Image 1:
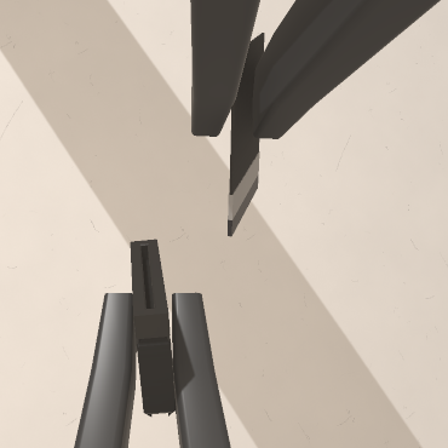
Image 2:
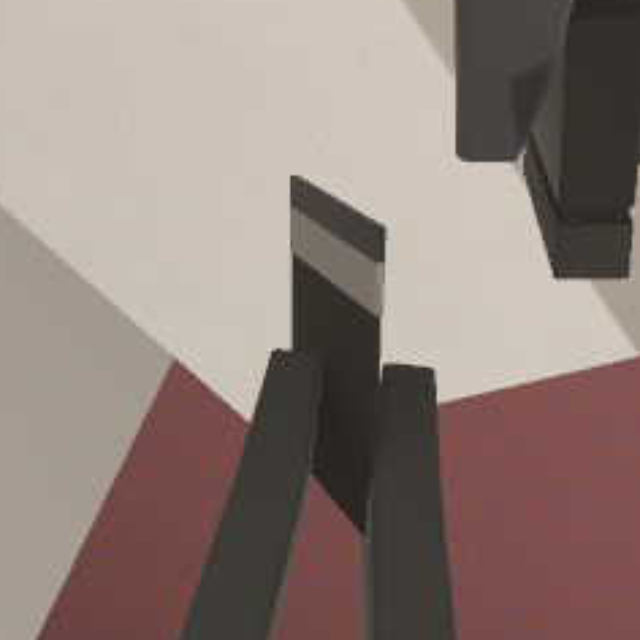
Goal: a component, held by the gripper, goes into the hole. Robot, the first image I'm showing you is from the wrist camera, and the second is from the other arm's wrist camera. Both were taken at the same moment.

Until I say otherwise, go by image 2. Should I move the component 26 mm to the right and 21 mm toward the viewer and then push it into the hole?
Not yet. Tilt the component's rear end 4 degrees away from the viewer, pivoting on its leading end. Roll it 23 degrees anticlockwise, as seen from its rear end. Then make that move, and slide it straight in.
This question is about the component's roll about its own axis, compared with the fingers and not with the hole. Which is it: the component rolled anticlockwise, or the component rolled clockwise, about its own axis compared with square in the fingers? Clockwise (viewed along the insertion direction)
Clockwise
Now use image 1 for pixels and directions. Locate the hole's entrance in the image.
(146, 272)
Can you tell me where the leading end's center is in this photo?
(244, 209)
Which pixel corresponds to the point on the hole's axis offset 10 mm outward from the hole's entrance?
(142, 228)
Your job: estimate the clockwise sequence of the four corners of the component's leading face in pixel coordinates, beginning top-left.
(253, 187), (257, 188), (232, 236), (227, 235)
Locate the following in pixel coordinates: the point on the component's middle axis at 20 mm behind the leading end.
(247, 129)
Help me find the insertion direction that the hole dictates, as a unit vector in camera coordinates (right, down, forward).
[0.10, 0.92, 0.38]
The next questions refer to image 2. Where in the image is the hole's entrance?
(569, 218)
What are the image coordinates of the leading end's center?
(334, 199)
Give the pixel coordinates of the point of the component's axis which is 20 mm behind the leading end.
(331, 356)
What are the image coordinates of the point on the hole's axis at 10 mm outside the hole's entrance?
(564, 310)
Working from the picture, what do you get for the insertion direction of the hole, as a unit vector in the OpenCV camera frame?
[-0.04, -0.90, -0.43]
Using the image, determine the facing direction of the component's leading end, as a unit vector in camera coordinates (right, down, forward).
[0.00, -0.93, -0.37]
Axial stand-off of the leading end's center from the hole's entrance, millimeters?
4 mm
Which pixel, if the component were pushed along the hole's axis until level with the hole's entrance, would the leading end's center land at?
(333, 166)
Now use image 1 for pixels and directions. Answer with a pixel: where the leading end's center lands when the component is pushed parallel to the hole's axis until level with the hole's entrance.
(244, 225)
